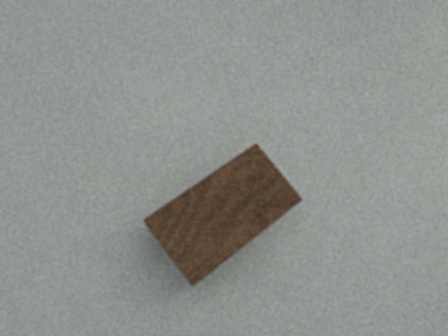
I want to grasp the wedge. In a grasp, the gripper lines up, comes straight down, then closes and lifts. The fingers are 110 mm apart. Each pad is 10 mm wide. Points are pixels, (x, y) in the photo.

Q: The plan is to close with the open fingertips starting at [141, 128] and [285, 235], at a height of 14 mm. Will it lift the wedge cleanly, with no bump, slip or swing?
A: Yes
